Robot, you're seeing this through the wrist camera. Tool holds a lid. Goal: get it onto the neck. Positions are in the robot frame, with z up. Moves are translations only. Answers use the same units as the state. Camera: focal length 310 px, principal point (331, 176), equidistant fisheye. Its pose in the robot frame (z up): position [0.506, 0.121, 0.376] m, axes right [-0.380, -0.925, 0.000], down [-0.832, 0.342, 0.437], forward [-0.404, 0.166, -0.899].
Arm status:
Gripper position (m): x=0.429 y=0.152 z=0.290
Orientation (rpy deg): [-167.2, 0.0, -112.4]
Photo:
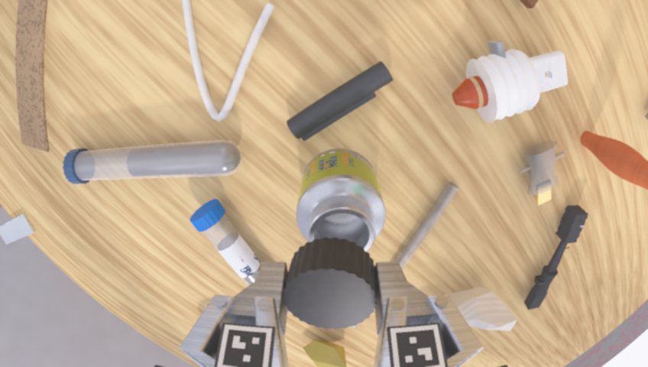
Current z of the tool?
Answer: 0.290 m
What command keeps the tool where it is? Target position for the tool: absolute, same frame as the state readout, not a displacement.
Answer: x=0.429 y=0.152 z=0.290
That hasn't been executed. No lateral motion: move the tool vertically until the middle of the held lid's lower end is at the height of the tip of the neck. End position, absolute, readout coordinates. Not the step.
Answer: x=0.429 y=0.152 z=0.274
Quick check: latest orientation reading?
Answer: [-167.2, 0.0, -112.4]
